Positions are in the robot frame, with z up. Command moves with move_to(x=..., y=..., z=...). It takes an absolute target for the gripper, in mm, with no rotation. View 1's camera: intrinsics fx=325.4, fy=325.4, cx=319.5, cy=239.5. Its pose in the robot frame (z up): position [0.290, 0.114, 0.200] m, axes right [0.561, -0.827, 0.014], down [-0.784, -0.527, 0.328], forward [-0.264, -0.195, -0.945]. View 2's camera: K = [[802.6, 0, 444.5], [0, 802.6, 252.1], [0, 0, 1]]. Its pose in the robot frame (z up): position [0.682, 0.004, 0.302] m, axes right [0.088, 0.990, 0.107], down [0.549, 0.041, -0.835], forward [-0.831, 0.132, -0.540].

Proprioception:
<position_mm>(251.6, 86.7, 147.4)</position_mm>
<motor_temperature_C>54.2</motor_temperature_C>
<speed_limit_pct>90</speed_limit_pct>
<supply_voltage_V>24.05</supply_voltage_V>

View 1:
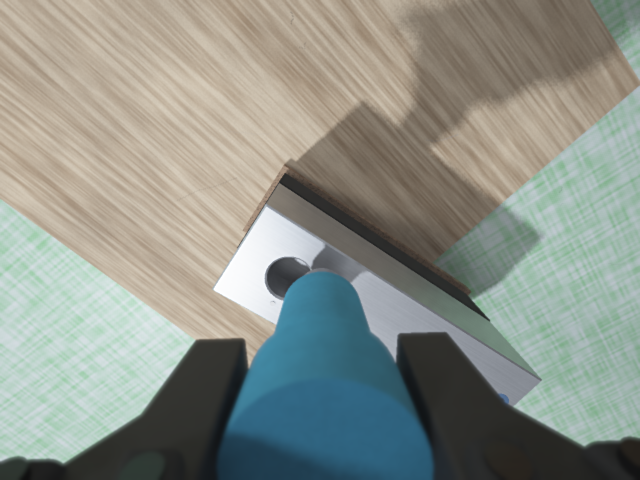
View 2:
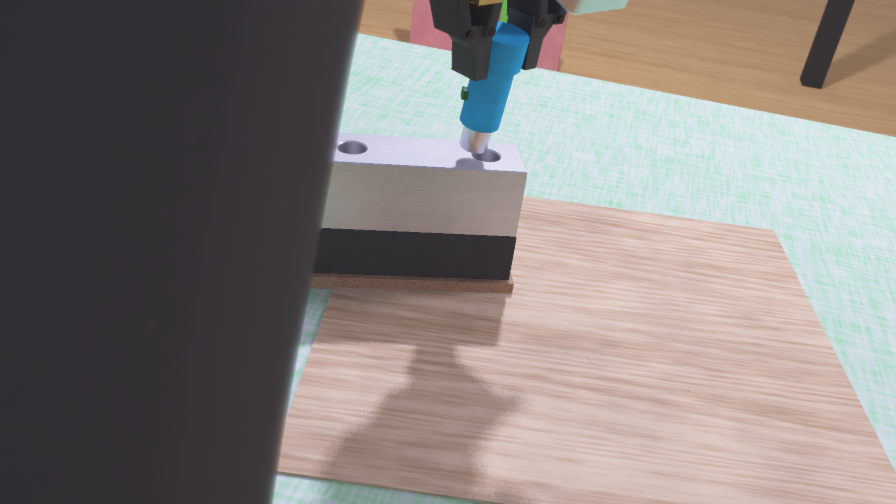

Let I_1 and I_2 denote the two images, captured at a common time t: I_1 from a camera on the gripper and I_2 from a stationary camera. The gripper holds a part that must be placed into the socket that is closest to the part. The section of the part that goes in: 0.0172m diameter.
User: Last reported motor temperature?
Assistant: 54.2 C
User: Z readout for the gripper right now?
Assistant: 147.4 mm
